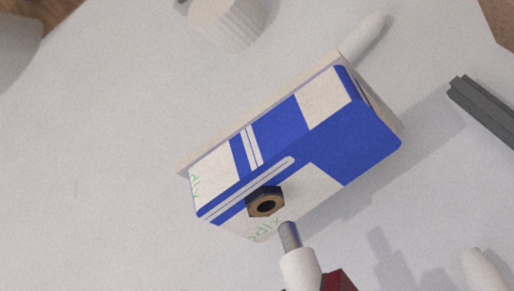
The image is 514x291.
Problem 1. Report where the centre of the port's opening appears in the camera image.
(266, 206)

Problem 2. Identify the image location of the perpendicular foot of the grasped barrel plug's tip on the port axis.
(273, 228)

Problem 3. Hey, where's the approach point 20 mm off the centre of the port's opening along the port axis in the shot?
(284, 265)

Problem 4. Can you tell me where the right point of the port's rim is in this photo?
(275, 202)

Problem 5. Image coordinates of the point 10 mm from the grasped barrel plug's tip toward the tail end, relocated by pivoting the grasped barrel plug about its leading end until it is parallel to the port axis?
(295, 254)

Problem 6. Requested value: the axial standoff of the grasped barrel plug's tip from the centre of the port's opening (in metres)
0.0079

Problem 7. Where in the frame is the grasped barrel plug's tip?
(285, 224)

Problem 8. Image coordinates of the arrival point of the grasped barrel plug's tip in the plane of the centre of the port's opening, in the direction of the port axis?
(278, 203)

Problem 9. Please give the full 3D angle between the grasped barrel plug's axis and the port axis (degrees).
0
